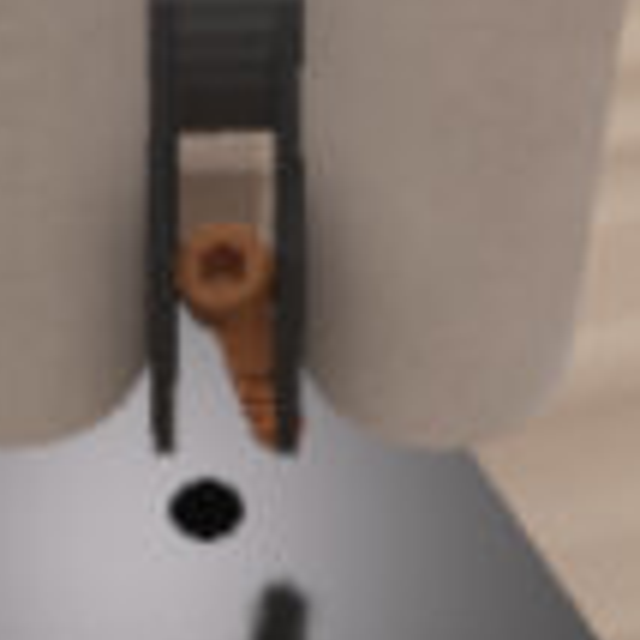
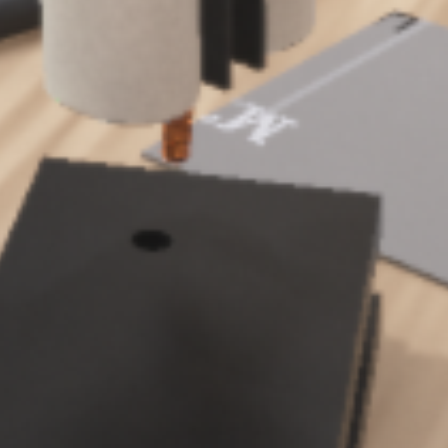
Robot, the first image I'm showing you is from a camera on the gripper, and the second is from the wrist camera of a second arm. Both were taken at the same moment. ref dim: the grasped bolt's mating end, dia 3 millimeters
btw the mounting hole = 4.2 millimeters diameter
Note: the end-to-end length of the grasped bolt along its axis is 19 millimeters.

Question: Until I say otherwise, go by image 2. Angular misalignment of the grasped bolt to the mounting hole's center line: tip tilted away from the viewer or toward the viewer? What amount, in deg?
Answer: 14.6° away
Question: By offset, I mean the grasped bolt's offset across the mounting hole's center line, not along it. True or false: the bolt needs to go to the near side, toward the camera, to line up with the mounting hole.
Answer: True
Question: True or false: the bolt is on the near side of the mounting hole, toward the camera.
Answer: False
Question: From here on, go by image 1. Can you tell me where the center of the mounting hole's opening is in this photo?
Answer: (206, 509)
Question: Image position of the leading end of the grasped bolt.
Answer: (278, 426)
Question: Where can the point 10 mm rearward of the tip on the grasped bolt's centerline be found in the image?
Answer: (249, 345)
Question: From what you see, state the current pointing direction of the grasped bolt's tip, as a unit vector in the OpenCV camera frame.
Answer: [0.16, 0.46, 0.88]
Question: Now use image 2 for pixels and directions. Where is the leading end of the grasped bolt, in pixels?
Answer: (175, 154)
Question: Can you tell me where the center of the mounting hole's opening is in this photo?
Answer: (151, 240)
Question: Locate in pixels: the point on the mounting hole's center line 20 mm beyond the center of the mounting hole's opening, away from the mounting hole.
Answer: (148, 60)
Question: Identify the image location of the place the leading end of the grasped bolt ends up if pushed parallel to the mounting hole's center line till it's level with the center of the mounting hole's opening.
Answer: (176, 227)
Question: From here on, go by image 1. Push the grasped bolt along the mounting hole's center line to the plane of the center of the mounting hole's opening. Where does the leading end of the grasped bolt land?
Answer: (276, 515)
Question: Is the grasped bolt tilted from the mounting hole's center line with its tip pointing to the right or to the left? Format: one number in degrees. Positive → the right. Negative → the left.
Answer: 8.8
